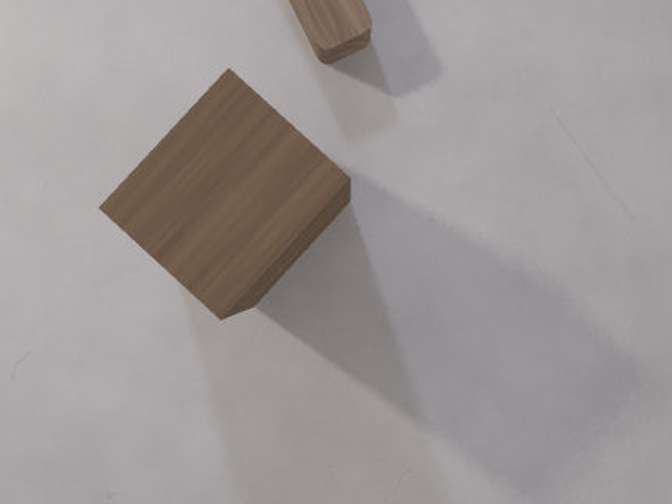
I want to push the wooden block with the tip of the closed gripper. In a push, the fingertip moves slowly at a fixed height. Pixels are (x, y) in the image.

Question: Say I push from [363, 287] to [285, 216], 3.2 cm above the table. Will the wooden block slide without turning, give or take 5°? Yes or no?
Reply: No
